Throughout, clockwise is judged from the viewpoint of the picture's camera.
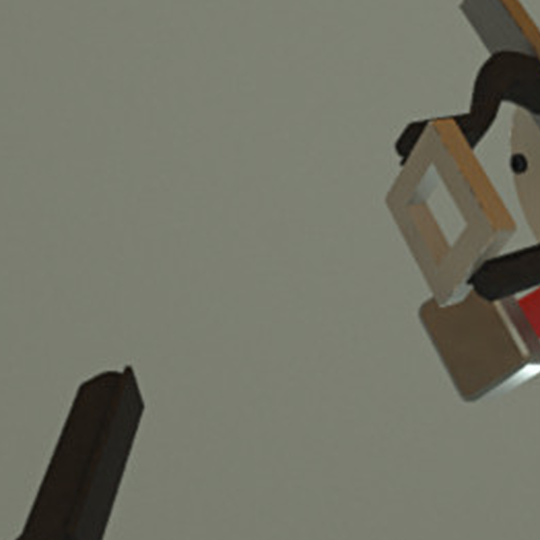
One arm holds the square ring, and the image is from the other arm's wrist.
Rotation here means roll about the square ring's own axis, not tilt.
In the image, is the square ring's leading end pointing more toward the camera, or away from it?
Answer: Toward
